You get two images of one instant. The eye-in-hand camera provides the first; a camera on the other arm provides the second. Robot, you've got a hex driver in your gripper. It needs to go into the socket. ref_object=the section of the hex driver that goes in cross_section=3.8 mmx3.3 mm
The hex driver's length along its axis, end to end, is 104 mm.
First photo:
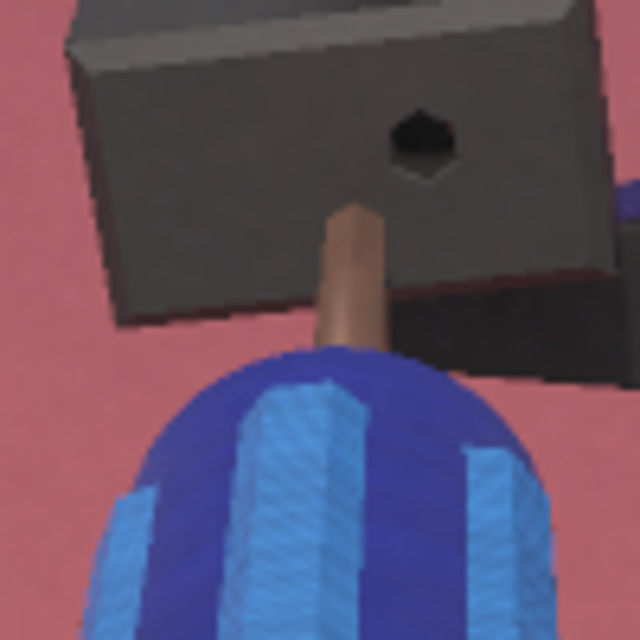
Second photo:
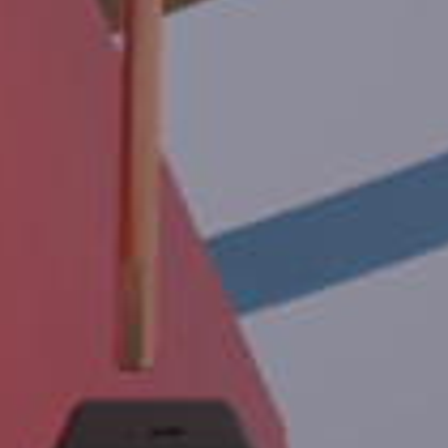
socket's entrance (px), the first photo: (423, 147)
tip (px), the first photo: (356, 233)
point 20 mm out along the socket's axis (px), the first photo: (408, 282)
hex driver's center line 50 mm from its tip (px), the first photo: (335, 616)
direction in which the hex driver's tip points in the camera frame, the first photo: [0.00, -0.48, 0.88]
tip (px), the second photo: (133, 368)
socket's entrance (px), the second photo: (163, 430)
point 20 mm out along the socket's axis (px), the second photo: (163, 209)
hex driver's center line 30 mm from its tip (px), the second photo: (141, 46)
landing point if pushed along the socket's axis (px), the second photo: (133, 423)
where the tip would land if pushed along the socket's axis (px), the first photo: (361, 199)

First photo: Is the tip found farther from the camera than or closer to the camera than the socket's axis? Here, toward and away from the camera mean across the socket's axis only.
farther

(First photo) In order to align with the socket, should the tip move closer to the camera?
yes

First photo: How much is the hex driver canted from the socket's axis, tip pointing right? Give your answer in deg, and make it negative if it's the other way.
-2

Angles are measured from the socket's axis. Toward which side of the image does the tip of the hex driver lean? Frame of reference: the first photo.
Left

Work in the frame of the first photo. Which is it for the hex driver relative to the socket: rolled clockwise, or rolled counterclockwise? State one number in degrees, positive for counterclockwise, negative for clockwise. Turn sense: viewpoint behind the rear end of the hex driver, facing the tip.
-7

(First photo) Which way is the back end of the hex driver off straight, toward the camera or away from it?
Toward the camera, by 2°.
